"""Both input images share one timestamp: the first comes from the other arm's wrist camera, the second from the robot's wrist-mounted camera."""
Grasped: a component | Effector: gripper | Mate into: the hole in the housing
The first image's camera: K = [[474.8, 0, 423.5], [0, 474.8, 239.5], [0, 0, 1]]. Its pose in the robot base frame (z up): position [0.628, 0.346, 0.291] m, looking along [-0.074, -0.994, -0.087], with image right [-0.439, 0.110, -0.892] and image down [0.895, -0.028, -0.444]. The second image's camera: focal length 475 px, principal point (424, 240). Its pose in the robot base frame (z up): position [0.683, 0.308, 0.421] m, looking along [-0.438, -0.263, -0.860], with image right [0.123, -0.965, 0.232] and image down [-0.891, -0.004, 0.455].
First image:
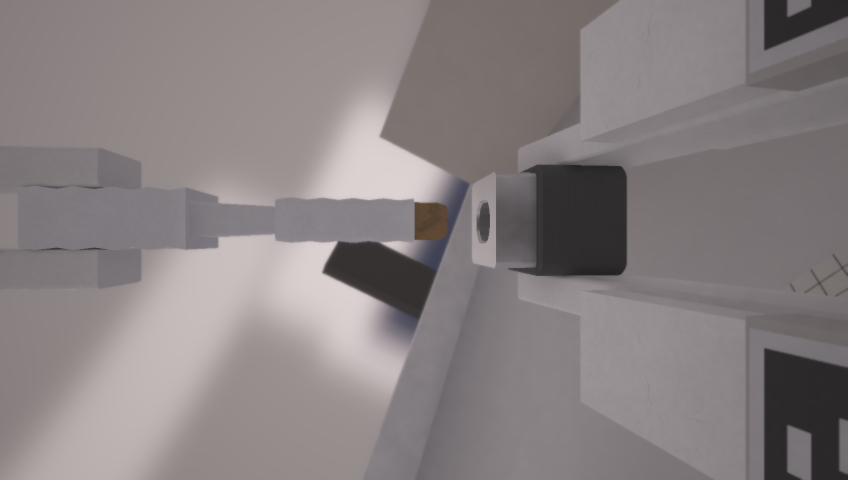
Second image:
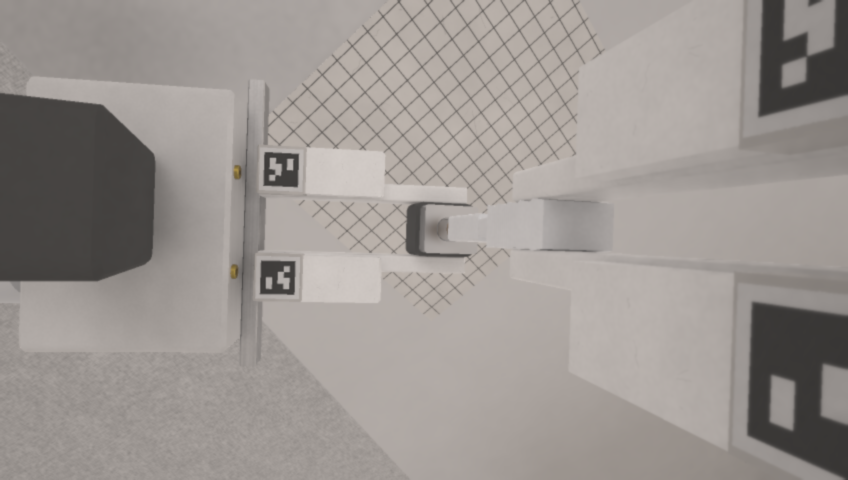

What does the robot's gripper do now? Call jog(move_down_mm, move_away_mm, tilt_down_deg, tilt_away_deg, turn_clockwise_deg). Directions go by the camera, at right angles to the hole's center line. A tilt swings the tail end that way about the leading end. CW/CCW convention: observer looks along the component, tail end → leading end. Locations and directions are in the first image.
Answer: jog(0.0, 0.0, 0, 0, 0)
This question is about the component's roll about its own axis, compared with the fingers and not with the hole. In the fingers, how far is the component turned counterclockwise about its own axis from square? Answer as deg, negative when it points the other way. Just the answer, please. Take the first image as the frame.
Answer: 0.0
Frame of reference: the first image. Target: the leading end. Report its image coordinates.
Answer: (444, 221)
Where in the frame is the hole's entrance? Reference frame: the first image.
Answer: (482, 221)
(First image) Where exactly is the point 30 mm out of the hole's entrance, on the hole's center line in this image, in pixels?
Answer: (328, 221)
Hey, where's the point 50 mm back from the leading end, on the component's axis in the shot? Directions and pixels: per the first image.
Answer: (176, 220)
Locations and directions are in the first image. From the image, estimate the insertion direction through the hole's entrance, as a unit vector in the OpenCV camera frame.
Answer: [0.99, 0.00, 0.11]
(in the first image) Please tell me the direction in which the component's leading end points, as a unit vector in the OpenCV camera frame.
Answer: [0.99, 0.00, 0.11]
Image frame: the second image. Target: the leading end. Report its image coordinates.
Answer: (459, 229)
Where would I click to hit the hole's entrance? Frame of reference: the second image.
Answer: (451, 229)
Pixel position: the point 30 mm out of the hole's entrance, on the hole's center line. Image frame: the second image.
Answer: (483, 228)
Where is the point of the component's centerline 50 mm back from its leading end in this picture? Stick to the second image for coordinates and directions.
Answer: (527, 227)
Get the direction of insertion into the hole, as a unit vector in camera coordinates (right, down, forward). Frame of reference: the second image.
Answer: [-0.26, -0.01, 0.96]
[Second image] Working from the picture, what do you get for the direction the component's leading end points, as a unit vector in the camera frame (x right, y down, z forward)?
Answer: [-0.26, -0.01, 0.96]
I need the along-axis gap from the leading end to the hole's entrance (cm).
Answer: 0.8 cm
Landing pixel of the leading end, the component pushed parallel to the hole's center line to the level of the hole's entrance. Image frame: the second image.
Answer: (451, 229)
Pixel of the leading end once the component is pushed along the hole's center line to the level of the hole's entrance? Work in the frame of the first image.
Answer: (482, 221)
